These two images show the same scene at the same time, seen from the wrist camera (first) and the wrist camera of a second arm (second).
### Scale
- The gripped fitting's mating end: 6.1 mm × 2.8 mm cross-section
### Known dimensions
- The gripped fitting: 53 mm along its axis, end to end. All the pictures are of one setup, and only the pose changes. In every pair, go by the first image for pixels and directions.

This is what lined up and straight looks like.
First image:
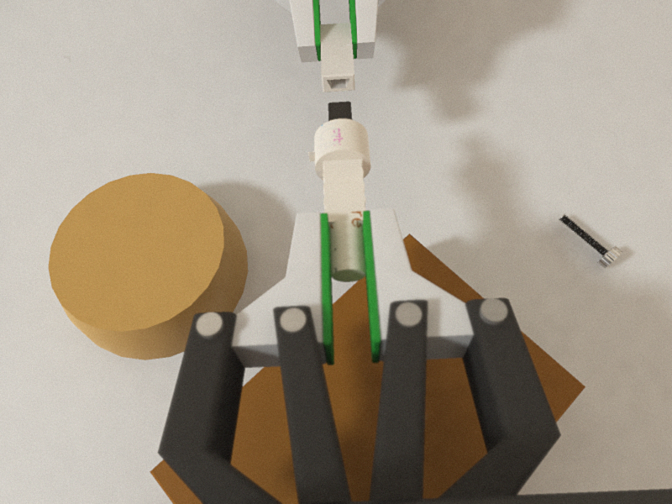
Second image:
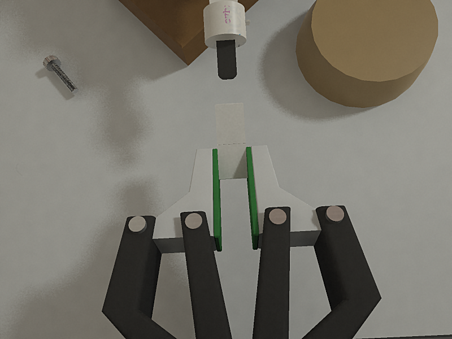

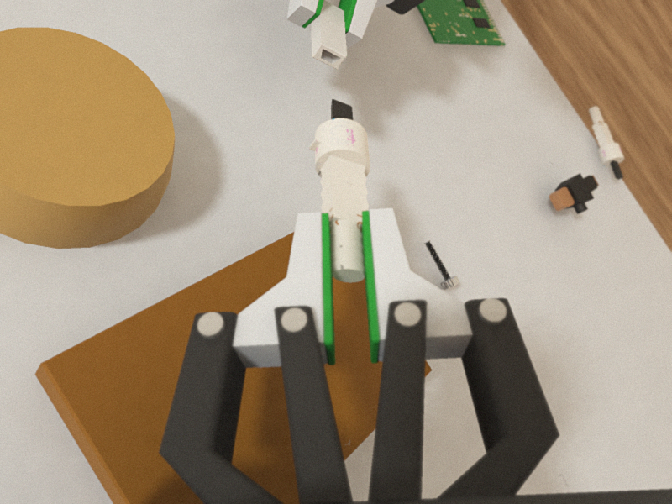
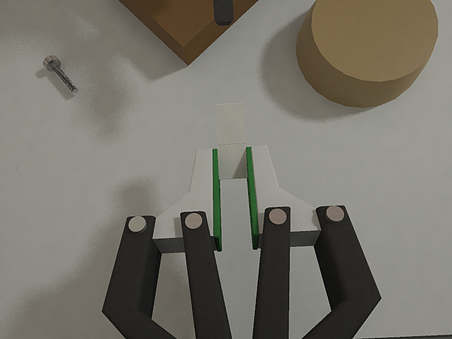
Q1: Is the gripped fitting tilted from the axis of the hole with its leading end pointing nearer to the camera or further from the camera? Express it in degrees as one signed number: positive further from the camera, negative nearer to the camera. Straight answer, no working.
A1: 0.0
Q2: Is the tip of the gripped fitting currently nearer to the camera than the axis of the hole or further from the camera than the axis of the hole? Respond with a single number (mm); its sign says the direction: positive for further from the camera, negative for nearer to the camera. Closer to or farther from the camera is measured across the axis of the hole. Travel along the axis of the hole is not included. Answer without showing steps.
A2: -3
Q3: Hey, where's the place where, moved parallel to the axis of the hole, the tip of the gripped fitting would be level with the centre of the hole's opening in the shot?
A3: [336, 47]
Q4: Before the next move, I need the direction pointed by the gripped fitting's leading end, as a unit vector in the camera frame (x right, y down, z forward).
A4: [-0.03, -0.84, 0.54]

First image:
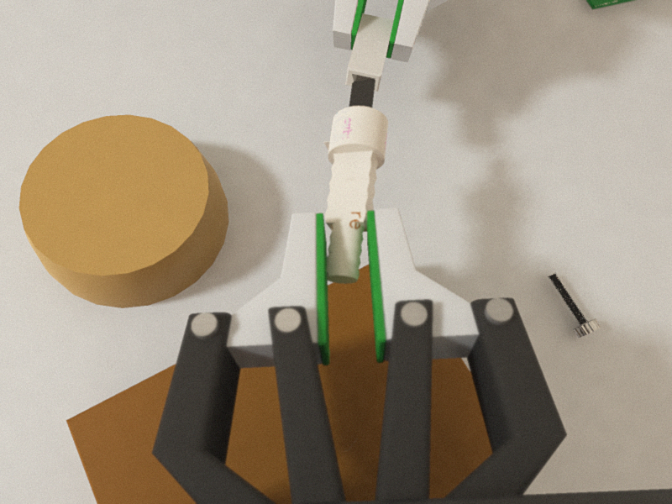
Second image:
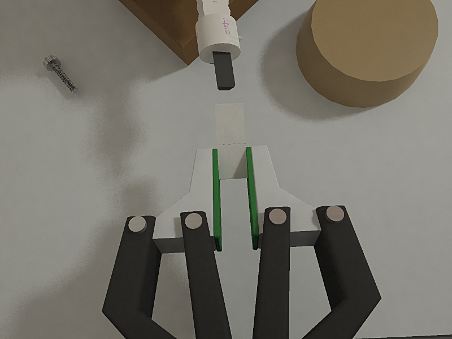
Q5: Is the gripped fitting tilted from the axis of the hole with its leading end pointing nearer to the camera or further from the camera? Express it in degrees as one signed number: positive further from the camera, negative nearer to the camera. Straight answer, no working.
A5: -8.9
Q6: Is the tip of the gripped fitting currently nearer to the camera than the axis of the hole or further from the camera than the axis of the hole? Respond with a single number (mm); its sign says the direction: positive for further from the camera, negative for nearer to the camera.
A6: -3
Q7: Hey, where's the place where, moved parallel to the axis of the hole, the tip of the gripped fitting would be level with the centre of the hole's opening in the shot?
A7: [368, 71]
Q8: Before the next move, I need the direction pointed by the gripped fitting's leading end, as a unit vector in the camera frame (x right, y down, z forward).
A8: [0.12, -0.92, 0.36]
